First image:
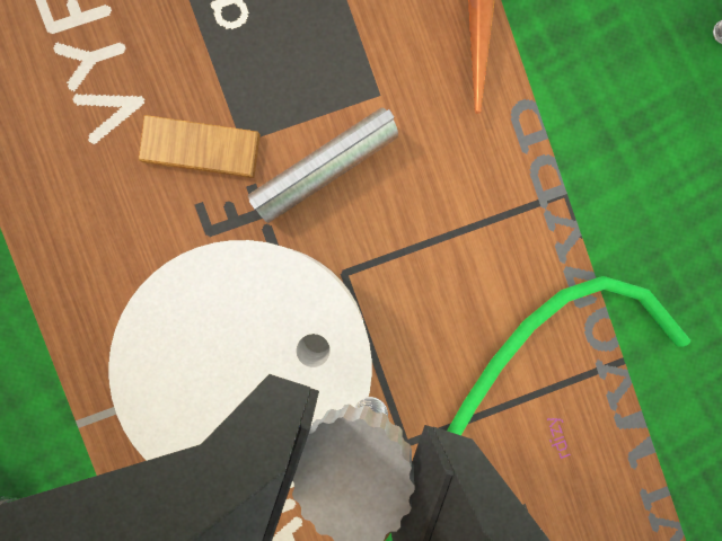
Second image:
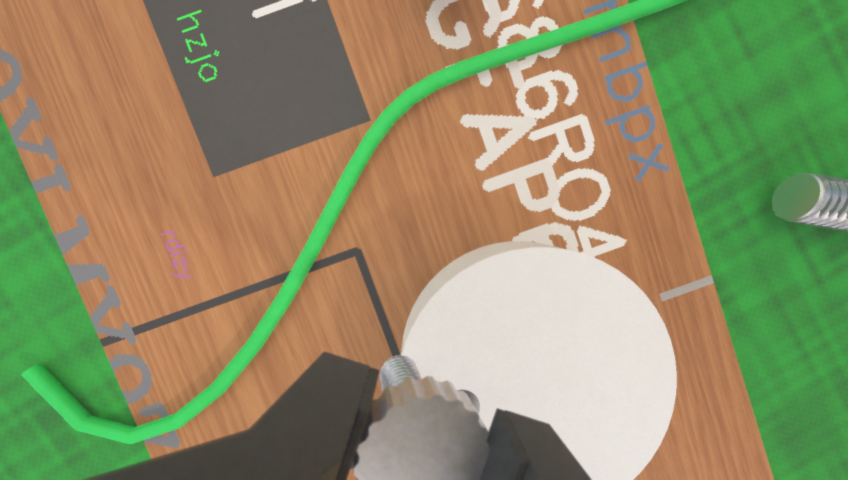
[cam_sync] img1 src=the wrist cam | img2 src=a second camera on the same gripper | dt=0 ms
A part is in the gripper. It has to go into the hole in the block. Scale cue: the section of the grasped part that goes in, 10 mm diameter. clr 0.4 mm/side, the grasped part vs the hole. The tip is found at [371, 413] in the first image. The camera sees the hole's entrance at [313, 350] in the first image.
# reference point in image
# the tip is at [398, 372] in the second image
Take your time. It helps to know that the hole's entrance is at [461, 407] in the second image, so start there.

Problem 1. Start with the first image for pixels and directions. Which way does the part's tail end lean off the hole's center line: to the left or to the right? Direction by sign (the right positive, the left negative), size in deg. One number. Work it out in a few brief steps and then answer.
Tip at [371, 413]
30 mm back along its center line: [352, 474]
If it were straight, that would be at [382, 481]
The difference has a component of 29.7 px to the left
At about 5.08 px/mm, that's 29.7 / 5.08 = 5.8 mm
Its tail end leans asin(5.8 / 30) = 11° that way, so its tip points to the right
Final answer: -11
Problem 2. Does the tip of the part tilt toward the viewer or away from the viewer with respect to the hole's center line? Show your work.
If it were straight, the part would be seen about 25° from end-on
It's seen about 23° from end-on
Its tail end leans 25 - 23 = 2° toward the viewer, so its tip points away from the viewer
Final answer: Away
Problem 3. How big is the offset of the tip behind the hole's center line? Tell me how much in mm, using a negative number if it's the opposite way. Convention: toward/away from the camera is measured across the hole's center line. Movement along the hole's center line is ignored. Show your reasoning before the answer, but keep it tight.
The first image: tip at [371, 413], hole at [313, 350]
The second image: tip at [398, 372], hole at [461, 407]
Let g be the gap along the axis, d the offset away from the first image's camera, and s the offset to the right in the first image
s ≈ 18.7 mm
In the first image it looks 10.1 mm out along the axis: 0.27 g + 0.91 d - 0.31 s = 10.1
In the second image it looks -11.1 mm out along the axis: 0.49 g - 0.84 d - 0.25 s = -11.1
Solving: g = 11.2 mm, d = 14.2 mm
Final answer: 14.2
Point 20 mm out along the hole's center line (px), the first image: [304, 370]
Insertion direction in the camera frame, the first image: [-0.04, -0.01, 1.00]
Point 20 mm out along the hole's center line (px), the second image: [471, 452]
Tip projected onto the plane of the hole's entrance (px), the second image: [400, 355]
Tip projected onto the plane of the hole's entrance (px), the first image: [368, 398]
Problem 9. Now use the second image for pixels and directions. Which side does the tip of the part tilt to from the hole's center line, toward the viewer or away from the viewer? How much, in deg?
3° toward
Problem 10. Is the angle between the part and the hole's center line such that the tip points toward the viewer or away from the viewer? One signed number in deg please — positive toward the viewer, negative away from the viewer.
3
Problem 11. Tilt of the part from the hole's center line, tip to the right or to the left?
Left
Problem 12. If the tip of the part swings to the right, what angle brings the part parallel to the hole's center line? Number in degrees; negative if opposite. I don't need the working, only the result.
11
